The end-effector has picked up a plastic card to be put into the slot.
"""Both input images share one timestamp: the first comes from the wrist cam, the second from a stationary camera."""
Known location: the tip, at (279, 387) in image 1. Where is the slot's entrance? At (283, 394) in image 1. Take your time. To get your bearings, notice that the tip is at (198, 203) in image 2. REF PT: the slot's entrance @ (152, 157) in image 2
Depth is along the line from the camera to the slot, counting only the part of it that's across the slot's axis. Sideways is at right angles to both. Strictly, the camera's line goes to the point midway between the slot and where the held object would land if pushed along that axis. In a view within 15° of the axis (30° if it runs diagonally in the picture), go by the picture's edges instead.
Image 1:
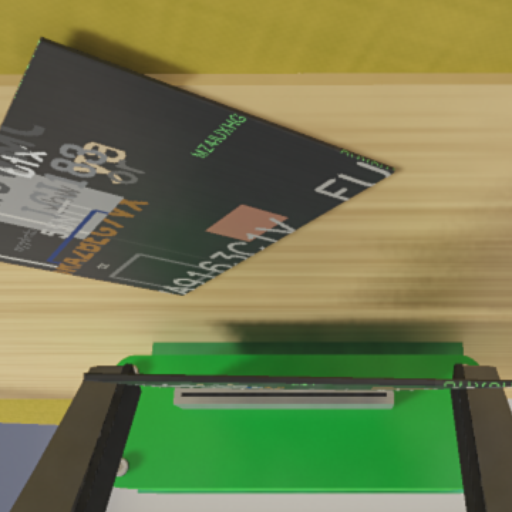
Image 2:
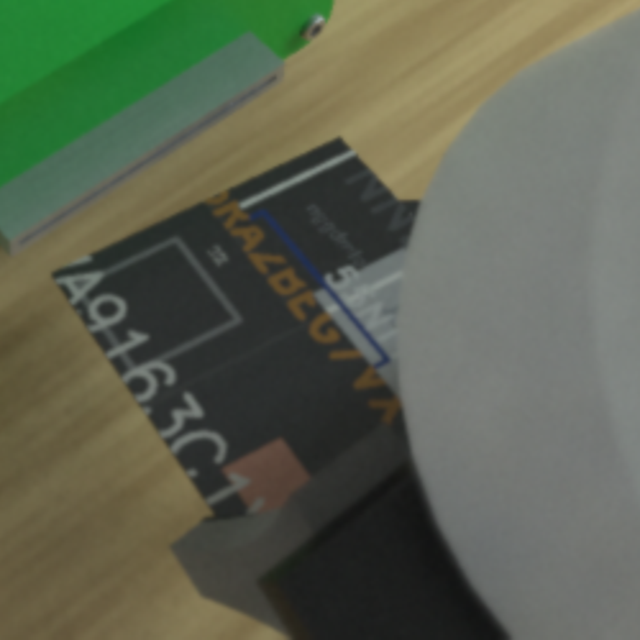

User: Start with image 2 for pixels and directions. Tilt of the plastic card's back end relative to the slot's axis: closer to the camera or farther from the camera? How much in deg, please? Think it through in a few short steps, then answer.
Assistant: If it were straight, the plastic card would be seen about 65° from end-on
It's seen about 54° from end-on
Its back end leans 65 - 54 = 11° closer to the camera, so its tip points farther from the camera
Answer: Closer, 11 degrees
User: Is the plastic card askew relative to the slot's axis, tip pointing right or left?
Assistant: Right
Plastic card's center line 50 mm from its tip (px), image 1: (294, 384)
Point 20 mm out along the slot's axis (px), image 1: (275, 381)
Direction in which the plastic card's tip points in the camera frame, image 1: [-0.16, 0.18, 0.97]
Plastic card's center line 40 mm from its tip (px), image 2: (338, 377)
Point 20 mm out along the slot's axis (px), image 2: (232, 237)
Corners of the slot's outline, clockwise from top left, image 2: (25, 237), (271, 78), (271, 82), (25, 241)
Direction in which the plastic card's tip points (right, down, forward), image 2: [-0.47, -0.56, 0.68]
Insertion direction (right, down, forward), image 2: [-0.62, -0.59, 0.52]
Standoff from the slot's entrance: 11.8 mm
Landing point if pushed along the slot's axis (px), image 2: (152, 157)
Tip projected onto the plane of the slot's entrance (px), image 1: (283, 394)
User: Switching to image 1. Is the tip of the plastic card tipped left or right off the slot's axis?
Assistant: Left
